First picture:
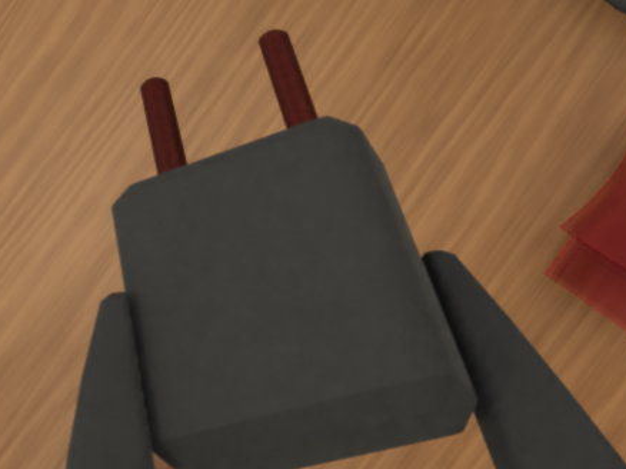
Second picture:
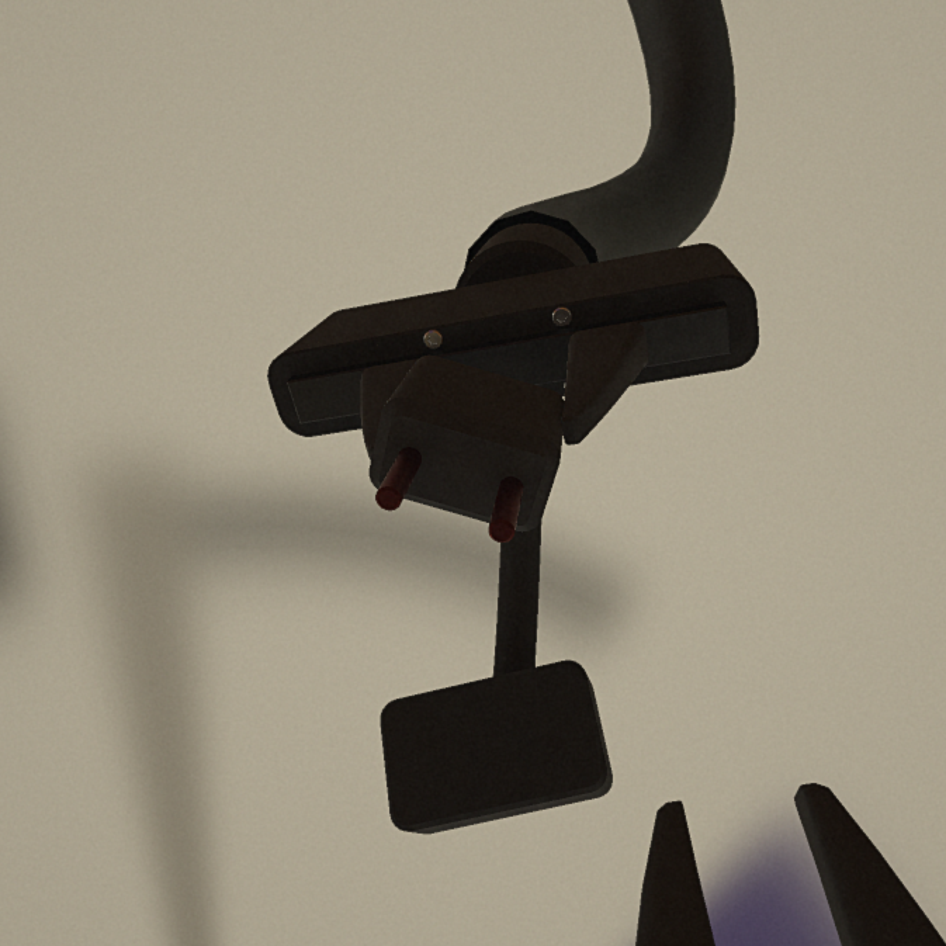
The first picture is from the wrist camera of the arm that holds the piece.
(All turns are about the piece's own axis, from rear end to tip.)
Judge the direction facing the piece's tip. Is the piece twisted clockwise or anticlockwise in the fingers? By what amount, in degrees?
27° clockwise
